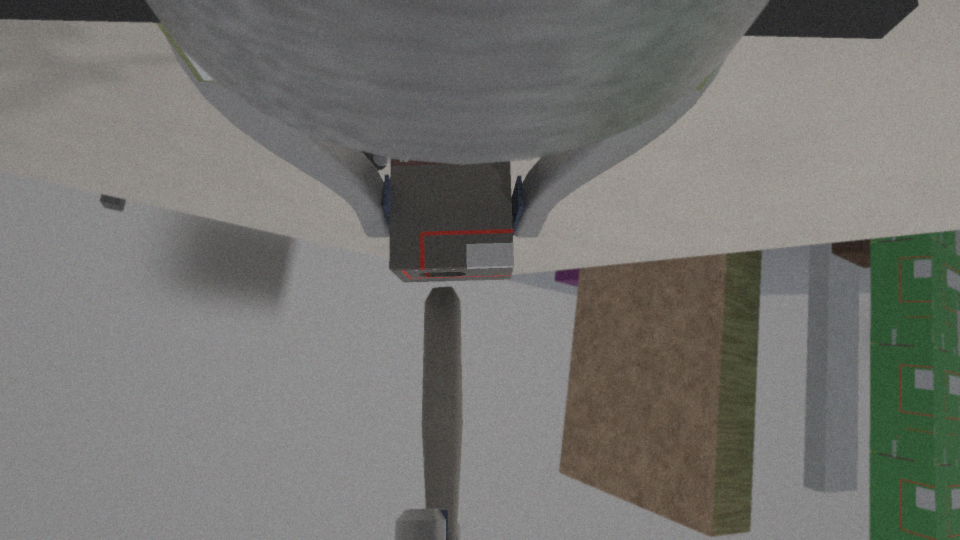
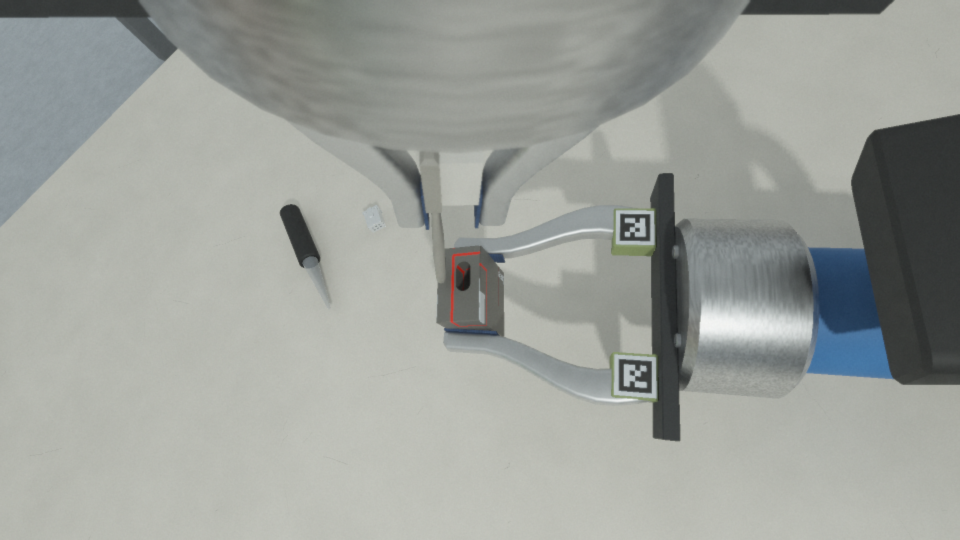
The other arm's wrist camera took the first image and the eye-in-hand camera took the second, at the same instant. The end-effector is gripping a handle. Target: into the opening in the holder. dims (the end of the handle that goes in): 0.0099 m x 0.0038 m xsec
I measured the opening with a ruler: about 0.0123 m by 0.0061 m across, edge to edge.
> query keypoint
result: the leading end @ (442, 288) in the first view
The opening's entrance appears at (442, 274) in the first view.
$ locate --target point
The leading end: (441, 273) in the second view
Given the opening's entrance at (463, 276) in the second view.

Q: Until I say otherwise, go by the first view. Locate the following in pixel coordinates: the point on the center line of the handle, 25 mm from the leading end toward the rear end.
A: (442, 376)

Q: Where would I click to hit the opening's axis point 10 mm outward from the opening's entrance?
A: (442, 312)

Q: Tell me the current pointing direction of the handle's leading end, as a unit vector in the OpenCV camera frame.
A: [-0.03, -0.86, 0.50]

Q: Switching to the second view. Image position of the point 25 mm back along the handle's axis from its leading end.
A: (439, 254)

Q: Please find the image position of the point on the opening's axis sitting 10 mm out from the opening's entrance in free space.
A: (454, 268)

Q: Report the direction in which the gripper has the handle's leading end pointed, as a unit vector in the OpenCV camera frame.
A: [-0.04, 0.28, 0.96]

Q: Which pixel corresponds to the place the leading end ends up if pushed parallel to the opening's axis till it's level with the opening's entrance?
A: (443, 275)

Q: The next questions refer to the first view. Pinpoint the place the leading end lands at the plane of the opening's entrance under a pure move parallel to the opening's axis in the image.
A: (442, 280)

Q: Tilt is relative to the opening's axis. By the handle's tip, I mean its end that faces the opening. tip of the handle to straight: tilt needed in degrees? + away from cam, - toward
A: -20°

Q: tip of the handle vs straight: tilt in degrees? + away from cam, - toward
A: +20°

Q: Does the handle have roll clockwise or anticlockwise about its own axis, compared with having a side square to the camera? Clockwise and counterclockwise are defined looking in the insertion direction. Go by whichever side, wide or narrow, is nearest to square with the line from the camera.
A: anticlockwise

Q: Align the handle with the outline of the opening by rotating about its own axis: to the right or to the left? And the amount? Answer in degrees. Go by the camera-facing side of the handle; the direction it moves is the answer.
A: right, 3°

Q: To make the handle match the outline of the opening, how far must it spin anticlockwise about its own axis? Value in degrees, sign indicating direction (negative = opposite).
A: -3

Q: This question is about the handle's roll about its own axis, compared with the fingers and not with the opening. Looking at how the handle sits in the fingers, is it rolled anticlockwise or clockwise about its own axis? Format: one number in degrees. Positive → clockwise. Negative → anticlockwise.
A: 0

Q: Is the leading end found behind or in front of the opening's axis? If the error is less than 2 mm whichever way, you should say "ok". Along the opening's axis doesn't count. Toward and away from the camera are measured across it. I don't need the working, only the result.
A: behind

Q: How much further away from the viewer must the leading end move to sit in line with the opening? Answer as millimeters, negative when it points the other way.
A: -8.5
